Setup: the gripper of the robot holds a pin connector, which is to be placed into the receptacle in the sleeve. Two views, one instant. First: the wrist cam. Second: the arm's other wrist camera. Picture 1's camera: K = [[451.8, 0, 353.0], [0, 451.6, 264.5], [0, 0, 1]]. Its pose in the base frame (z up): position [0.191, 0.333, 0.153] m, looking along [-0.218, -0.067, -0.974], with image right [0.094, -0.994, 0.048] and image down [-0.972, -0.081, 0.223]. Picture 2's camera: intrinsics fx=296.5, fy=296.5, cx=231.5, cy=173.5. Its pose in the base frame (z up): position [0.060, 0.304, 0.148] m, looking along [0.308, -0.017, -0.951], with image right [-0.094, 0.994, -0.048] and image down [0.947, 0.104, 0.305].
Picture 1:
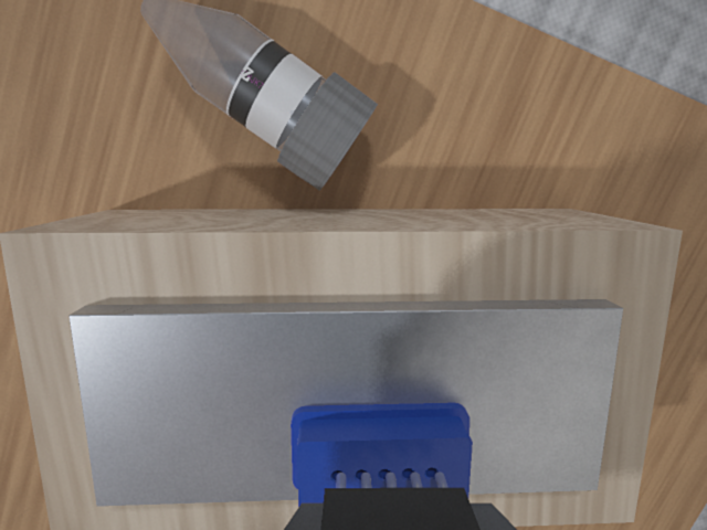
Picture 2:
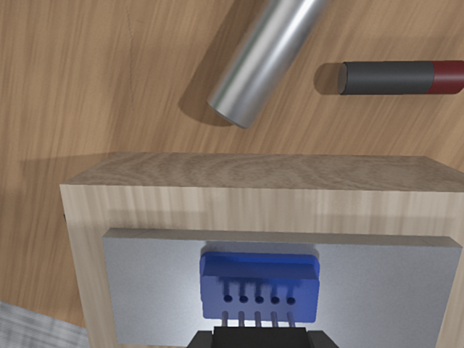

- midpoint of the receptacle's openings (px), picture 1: (384, 475)
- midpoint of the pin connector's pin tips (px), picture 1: (390, 476)
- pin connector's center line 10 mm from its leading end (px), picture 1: (395, 510)
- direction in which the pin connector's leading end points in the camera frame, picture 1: [-0.01, -0.17, 0.99]
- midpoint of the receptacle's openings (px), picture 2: (259, 300)
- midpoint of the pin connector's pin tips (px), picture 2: (257, 313)
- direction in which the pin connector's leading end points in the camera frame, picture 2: [0.01, -0.36, 0.93]
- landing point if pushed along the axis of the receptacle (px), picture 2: (257, 305)
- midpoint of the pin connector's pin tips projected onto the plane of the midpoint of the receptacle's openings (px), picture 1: (388, 465)
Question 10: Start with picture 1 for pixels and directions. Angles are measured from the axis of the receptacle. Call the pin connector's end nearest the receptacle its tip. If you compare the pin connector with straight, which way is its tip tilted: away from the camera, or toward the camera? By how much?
Away from the camera, 3 degrees
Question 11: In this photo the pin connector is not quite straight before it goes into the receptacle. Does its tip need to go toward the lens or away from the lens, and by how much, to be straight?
Toward the lens, 3°
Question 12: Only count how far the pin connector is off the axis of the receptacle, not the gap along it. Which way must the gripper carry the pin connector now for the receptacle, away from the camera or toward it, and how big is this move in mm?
Away from the camera, 2 mm.
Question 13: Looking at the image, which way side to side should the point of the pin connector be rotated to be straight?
Left
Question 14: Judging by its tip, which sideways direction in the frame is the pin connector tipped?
Right
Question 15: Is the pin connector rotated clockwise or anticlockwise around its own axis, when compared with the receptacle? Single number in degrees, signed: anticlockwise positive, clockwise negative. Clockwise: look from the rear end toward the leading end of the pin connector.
0
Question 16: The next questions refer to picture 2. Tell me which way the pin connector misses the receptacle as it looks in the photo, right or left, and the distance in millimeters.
Left, 1 millimeter
